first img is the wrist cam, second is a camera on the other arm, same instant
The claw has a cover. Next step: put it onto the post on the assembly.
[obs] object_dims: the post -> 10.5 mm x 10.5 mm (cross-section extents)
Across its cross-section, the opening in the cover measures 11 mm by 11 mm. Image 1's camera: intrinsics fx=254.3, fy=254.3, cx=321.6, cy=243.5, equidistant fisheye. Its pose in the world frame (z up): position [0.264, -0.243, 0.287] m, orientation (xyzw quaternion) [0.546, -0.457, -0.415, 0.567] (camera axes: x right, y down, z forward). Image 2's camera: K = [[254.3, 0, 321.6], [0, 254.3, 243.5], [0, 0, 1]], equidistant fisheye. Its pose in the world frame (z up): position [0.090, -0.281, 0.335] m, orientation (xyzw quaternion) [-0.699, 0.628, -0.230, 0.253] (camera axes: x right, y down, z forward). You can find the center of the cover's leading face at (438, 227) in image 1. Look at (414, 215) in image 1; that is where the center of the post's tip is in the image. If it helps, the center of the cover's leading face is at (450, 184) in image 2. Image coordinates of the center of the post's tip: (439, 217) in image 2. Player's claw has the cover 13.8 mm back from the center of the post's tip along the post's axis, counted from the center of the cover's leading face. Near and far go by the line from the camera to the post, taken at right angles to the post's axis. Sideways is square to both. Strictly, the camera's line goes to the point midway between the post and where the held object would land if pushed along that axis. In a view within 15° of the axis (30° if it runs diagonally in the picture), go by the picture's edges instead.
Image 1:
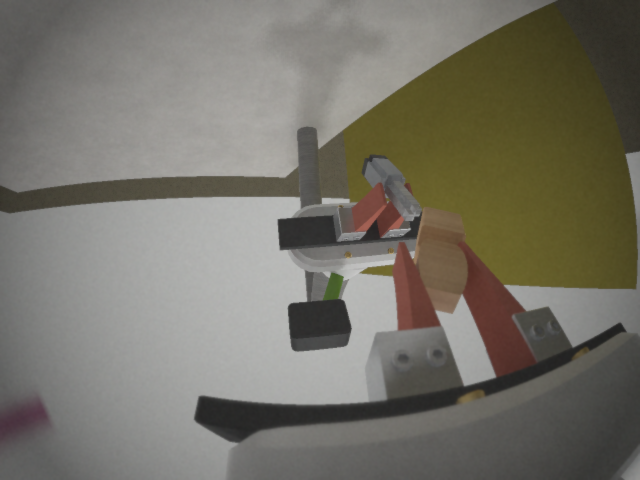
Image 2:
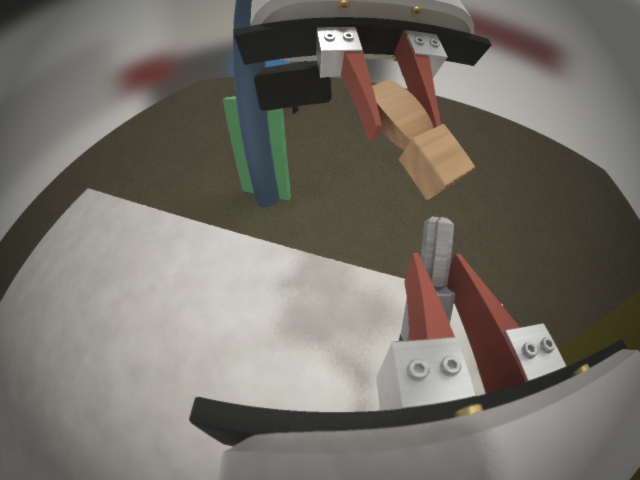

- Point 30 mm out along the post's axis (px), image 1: (445, 257)
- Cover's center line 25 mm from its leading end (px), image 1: (439, 255)
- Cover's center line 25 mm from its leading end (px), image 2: (414, 133)
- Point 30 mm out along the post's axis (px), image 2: (441, 140)
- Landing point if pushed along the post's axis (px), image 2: (449, 219)
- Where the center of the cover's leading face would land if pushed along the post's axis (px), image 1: (424, 210)

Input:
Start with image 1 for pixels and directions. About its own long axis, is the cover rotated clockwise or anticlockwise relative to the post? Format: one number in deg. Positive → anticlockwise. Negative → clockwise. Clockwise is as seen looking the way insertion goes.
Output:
+8

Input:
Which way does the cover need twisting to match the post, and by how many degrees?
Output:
Clockwise, 8°

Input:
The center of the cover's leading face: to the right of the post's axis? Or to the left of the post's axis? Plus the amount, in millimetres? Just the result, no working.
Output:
5.6 mm right

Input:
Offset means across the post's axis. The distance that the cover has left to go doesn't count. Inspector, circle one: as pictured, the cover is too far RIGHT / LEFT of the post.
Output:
Right

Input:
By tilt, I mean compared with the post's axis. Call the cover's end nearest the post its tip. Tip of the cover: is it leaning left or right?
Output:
Right.

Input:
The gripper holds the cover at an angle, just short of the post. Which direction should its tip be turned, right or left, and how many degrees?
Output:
Left, 15 degrees

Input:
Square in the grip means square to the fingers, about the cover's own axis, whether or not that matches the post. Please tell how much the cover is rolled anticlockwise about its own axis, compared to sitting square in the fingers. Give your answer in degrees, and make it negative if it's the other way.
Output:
-1

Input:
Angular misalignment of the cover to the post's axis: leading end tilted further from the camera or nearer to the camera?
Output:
Further

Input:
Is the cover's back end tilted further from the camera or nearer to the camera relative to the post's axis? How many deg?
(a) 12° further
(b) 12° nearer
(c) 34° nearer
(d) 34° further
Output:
c

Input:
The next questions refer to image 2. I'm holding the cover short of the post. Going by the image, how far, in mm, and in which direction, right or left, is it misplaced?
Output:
3.8 mm, right
